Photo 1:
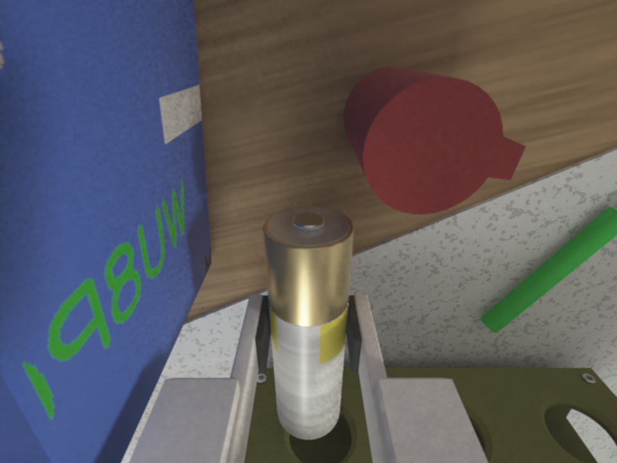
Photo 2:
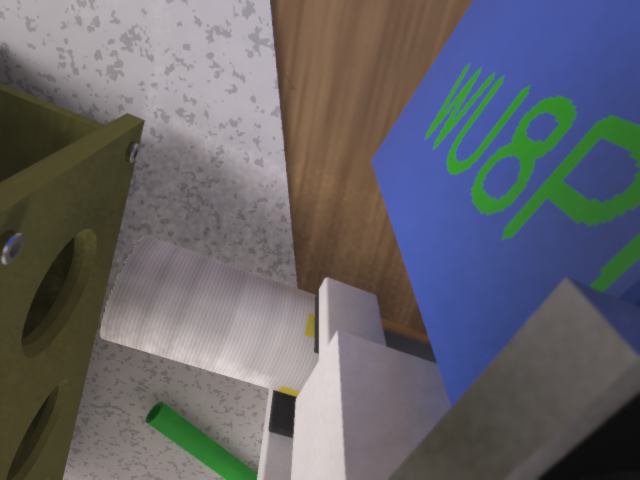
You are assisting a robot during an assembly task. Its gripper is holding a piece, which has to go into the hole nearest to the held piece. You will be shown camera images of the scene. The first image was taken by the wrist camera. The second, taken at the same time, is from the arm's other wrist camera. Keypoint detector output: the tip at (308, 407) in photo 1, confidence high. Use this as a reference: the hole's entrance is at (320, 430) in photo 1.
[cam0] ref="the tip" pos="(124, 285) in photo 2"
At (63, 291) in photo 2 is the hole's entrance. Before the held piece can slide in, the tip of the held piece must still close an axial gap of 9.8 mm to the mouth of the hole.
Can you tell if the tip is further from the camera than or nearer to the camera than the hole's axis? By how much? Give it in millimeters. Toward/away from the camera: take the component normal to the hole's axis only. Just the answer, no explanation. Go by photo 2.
1.3 mm nearer
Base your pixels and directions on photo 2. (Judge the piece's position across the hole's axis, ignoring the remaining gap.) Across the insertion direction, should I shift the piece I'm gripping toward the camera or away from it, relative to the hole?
I should shift it away from the camera.
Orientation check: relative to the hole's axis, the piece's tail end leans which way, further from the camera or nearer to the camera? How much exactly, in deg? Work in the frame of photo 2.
0°
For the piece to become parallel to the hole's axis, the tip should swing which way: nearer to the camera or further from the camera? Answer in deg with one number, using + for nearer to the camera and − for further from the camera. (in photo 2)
0
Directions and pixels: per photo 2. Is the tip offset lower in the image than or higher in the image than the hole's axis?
higher
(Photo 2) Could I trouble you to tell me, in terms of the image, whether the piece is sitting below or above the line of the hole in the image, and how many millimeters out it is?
Above, 4.5 mm
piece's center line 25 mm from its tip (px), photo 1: (308, 356)
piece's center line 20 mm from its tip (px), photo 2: (223, 317)
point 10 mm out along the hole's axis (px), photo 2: (117, 308)
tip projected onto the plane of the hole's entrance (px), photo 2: (72, 268)
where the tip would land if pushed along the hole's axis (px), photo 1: (308, 424)
